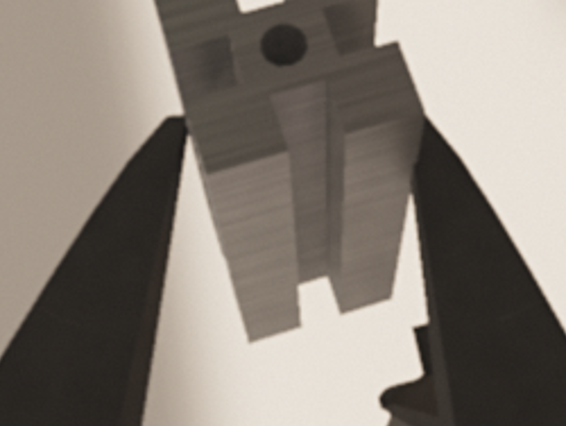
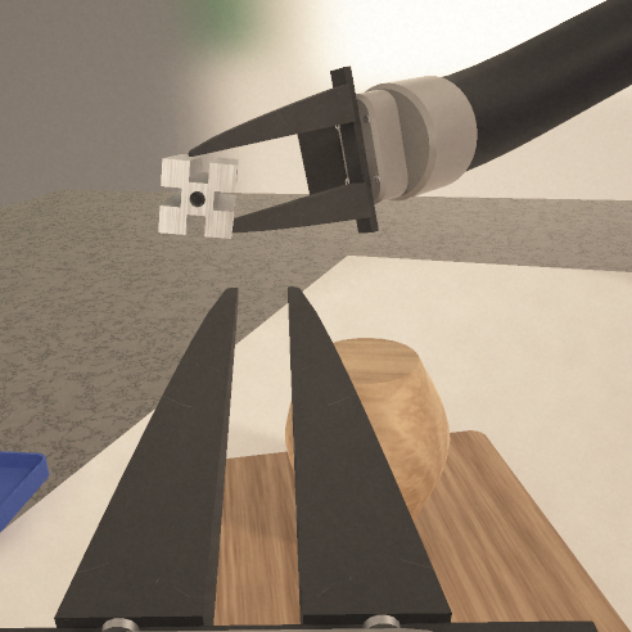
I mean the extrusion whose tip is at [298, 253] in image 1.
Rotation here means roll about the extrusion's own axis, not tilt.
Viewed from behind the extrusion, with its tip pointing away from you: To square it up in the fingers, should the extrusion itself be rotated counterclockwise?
No
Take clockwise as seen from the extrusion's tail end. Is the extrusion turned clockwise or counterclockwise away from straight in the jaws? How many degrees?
Counterclockwise, 17°
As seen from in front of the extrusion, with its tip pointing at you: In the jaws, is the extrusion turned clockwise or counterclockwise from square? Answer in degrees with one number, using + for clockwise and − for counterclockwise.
+17
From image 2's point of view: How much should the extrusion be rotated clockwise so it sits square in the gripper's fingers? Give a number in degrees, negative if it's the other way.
-17
